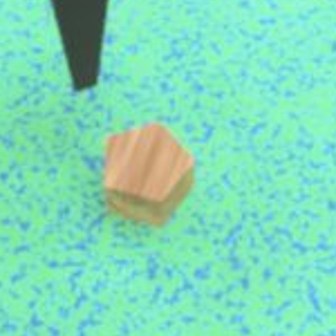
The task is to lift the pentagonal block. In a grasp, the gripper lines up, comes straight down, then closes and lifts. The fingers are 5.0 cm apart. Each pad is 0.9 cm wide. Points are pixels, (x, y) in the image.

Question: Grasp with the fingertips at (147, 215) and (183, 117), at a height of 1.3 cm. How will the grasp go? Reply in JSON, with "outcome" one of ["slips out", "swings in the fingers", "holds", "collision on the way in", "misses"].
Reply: {"outcome": "holds"}
